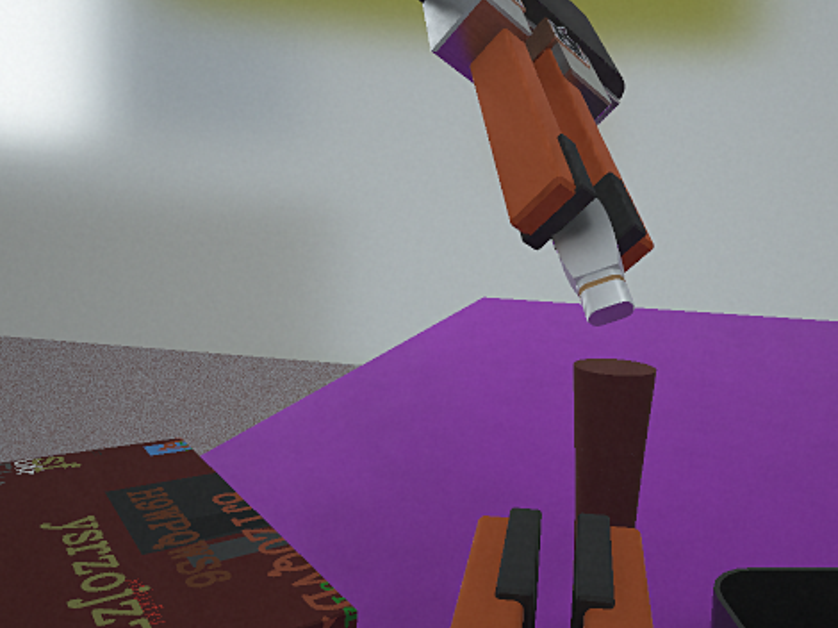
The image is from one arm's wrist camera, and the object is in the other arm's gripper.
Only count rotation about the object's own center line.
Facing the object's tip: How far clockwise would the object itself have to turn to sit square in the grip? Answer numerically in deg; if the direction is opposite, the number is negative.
-29.8
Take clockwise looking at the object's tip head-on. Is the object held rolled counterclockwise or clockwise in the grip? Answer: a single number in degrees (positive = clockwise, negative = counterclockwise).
29.8
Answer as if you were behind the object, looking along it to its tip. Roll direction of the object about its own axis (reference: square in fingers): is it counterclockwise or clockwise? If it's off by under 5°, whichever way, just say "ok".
counterclockwise
